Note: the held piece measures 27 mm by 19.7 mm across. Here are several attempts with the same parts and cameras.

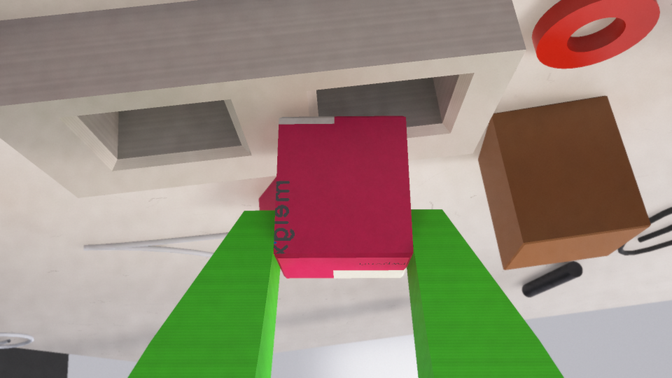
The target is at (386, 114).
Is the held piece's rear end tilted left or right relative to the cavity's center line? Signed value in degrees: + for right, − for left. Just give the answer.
-6

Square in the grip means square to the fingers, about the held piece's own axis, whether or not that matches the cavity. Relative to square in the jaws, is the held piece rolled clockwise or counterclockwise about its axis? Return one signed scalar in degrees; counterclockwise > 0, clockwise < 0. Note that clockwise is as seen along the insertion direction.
0

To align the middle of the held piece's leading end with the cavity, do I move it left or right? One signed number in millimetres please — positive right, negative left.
+10.5

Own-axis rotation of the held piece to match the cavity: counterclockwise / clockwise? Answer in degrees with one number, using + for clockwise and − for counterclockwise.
0

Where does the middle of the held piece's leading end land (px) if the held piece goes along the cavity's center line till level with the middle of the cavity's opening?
(341, 128)

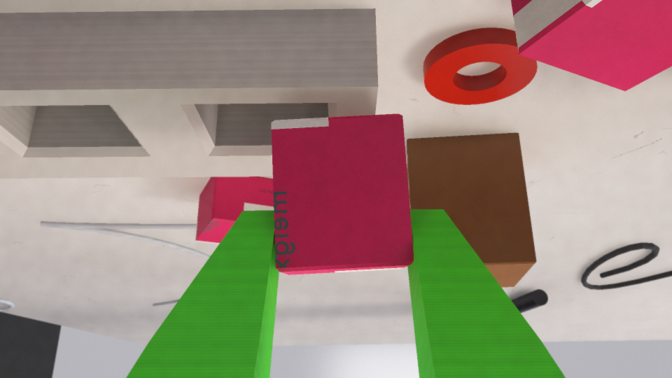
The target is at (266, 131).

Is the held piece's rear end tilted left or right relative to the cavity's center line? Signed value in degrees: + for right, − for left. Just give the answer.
+4

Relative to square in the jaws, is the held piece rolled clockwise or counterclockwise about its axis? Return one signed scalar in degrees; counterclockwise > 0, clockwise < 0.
0

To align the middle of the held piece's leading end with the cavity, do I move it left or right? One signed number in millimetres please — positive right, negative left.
-16.3

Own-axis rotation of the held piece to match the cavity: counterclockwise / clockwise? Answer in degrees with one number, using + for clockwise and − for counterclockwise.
0

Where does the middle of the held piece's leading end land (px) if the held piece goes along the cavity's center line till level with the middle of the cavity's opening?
(337, 113)

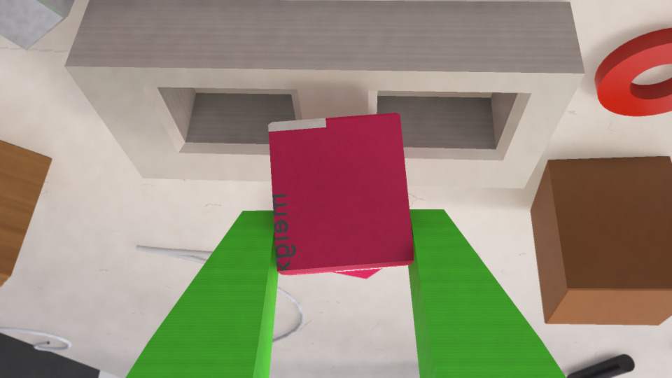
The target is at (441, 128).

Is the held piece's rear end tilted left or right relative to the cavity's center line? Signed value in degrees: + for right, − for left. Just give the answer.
+6

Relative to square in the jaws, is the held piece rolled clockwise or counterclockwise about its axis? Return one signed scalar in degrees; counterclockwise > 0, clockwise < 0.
0

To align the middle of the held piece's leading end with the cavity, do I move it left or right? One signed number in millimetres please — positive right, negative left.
+24.1

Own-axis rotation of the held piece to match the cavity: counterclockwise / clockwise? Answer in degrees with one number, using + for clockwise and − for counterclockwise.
-2

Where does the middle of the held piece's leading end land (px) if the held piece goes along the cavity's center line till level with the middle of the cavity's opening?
(335, 112)

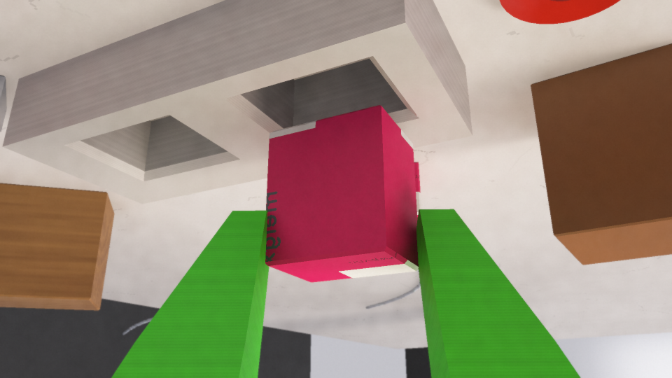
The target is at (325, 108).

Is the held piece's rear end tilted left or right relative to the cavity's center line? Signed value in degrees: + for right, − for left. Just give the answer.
0

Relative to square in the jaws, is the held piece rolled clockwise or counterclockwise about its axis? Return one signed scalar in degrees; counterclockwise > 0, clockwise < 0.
+26

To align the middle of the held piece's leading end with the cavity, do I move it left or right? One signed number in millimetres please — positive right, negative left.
-3.9

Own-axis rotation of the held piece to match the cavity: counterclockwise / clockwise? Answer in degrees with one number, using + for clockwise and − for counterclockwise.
0

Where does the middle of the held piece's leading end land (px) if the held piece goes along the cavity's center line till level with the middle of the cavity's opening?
(342, 124)

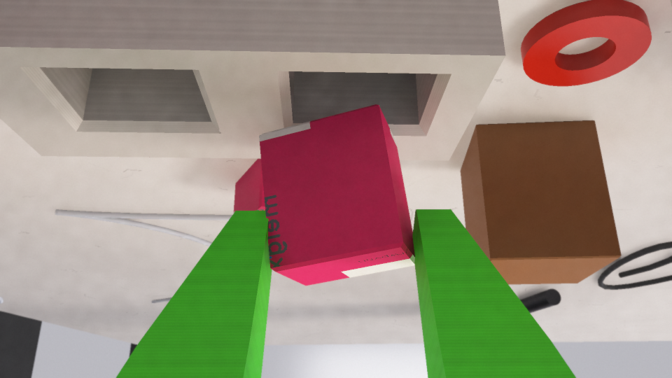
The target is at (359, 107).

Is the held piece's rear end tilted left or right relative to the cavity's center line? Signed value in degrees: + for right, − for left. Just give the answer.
+7

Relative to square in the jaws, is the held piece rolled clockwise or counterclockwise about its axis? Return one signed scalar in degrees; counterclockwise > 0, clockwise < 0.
+16

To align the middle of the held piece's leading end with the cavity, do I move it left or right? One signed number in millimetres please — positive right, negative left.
+6.6

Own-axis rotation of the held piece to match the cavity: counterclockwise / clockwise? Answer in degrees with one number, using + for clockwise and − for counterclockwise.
+18

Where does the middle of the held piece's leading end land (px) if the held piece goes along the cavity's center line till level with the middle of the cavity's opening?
(330, 124)

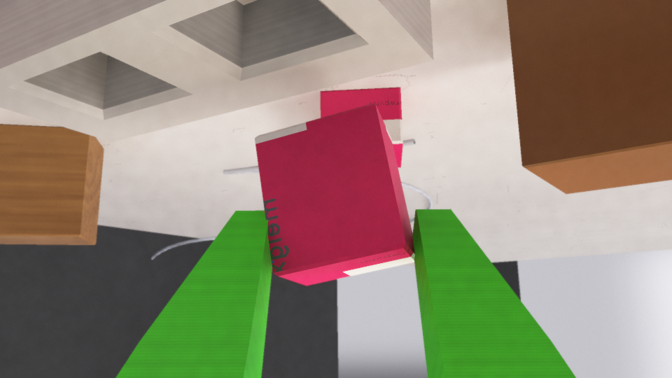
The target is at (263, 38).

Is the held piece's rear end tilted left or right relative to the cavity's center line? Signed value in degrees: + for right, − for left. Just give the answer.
+9

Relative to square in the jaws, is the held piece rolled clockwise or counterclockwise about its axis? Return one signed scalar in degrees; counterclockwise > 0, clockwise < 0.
+14

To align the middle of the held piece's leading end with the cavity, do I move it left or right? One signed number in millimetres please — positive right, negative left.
-13.4

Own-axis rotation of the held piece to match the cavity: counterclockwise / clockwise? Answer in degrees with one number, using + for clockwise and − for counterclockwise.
-16

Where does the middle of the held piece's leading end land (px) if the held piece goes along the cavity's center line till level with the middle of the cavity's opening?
(325, 77)

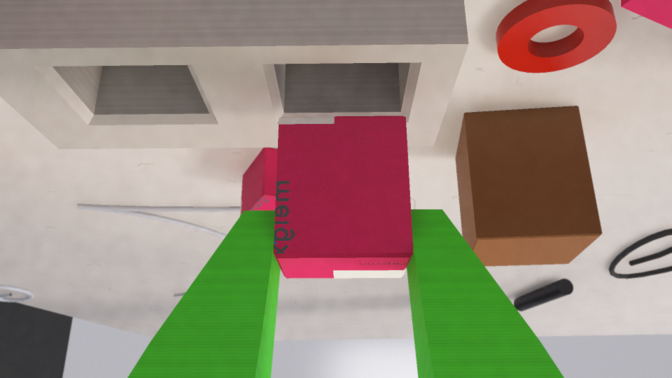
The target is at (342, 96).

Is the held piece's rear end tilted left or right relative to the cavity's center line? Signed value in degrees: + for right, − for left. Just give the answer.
0

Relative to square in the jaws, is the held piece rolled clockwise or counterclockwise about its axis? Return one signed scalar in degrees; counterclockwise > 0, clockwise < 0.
0

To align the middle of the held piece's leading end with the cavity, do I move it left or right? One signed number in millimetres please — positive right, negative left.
0.0

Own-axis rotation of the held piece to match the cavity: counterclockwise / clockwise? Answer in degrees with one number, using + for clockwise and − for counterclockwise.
0

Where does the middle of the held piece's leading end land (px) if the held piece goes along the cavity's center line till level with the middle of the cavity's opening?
(342, 96)
